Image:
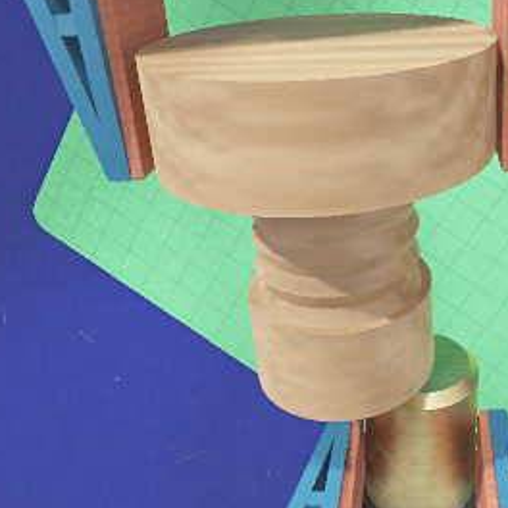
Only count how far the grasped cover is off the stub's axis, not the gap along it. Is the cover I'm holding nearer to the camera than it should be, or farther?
It's nearer than it should be.

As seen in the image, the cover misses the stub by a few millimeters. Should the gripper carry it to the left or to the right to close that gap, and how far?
To the right, 14 mm

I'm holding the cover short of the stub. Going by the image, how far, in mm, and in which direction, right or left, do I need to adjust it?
14 mm, right

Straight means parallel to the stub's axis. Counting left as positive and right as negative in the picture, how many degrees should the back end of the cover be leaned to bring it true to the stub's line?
-2°

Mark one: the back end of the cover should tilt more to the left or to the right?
right
